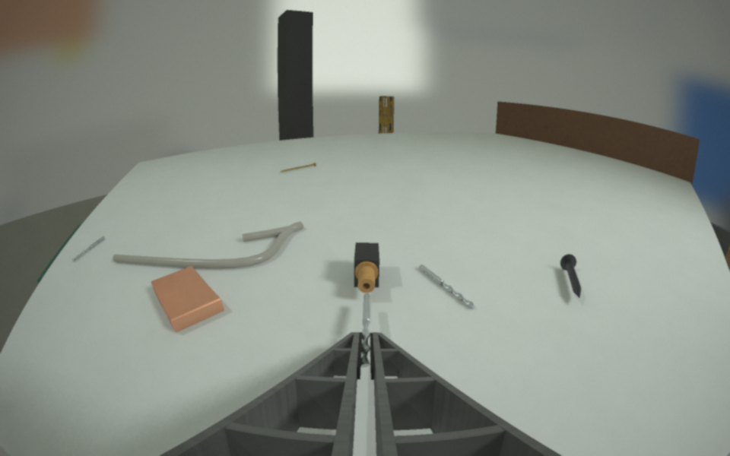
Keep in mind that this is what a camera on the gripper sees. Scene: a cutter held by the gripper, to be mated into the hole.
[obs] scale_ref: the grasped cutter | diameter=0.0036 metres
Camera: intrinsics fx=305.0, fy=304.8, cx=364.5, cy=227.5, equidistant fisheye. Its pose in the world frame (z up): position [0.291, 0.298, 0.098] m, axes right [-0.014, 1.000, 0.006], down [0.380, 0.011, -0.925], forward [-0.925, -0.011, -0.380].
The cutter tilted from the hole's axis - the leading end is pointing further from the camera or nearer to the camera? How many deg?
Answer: further, 5°
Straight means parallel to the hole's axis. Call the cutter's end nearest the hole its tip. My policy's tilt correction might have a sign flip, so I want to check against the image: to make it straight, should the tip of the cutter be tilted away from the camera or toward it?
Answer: The tip should be tilted toward the camera.
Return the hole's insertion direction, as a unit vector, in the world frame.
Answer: [-1.00, 0.00, 0.00]
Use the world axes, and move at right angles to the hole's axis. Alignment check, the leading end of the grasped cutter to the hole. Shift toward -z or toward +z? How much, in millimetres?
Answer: +z, 0.3 mm
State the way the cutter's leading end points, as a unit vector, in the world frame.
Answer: [-1.00, 0.01, -0.08]
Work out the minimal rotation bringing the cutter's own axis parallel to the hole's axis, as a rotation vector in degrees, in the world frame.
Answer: [0, 5, 0]
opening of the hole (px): (366, 286)
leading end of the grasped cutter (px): (367, 295)
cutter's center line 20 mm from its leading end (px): (366, 318)
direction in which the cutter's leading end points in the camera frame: [0.02, -0.31, 0.95]
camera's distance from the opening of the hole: 15.9 cm
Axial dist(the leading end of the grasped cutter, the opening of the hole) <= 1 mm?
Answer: no
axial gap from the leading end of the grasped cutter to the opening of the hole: 8.4 mm
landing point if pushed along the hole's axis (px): (367, 286)
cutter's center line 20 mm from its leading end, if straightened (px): (366, 321)
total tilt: 5°
